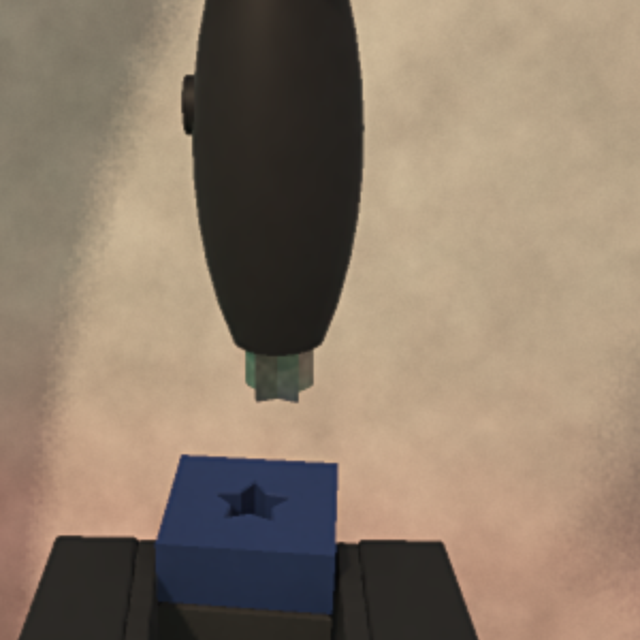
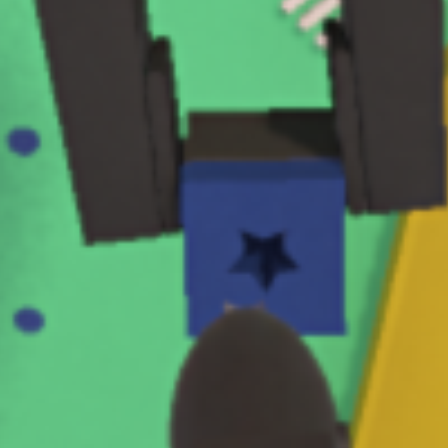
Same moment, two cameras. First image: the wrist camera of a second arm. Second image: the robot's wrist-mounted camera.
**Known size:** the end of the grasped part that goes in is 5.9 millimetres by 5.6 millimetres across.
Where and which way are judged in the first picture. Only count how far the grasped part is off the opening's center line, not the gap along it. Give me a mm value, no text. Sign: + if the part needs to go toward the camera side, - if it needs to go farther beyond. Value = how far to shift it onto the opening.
2

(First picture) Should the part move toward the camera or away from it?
toward

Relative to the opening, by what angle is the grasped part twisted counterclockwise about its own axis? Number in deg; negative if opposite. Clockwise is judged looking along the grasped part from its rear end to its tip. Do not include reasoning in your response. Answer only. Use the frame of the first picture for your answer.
0

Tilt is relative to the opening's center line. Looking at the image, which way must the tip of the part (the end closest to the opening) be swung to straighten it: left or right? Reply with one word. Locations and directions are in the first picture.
left

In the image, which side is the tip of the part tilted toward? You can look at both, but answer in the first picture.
Right

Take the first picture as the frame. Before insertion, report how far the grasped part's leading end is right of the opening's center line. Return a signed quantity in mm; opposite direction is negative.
2

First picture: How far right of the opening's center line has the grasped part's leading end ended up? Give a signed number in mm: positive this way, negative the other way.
2

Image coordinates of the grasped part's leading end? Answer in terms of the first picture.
[278, 390]

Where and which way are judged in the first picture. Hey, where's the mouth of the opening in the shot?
[252, 501]

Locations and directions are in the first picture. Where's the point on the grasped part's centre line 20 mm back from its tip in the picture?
[277, 159]

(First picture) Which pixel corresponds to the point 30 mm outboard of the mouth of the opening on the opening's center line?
[256, 165]

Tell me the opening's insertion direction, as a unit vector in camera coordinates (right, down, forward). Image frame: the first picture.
[0.02, 0.88, 0.47]

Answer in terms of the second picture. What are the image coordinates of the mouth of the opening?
[264, 259]

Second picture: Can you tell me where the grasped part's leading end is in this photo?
[244, 326]

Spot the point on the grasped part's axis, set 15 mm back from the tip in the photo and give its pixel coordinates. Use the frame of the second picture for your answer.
[251, 400]

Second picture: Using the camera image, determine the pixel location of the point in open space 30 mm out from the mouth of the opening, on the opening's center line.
[271, 398]

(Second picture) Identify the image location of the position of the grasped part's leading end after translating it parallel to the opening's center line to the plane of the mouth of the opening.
[243, 285]

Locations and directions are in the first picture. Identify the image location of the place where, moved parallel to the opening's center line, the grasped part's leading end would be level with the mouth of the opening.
[276, 488]

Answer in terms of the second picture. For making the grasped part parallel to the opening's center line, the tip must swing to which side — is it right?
yes

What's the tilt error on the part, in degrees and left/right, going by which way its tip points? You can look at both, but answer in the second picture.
2° left
